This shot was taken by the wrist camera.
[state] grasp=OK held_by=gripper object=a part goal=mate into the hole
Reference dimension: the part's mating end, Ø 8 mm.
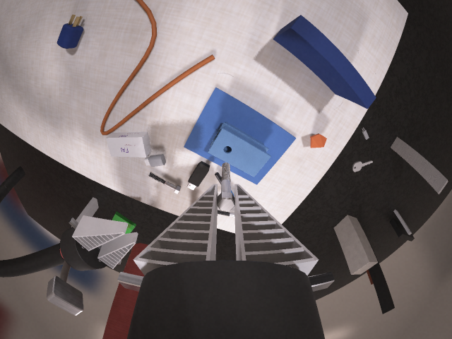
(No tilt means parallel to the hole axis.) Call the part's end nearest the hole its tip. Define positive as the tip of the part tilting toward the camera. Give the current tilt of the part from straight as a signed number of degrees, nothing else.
-3
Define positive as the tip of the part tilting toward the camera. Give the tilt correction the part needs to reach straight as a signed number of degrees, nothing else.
3
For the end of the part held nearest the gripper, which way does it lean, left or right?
right
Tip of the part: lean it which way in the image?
Right
